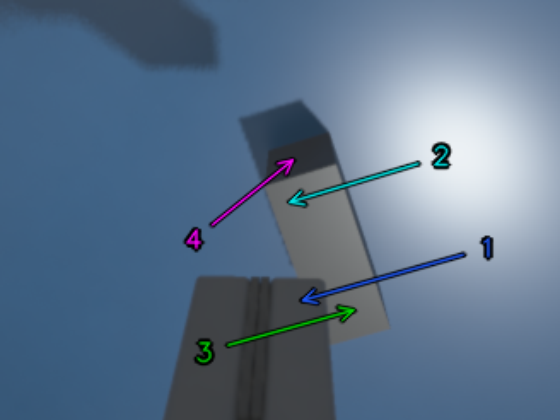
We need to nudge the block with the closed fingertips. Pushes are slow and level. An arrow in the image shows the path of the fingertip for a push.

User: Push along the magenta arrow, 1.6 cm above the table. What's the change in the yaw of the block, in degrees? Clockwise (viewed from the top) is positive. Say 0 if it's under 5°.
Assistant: 32
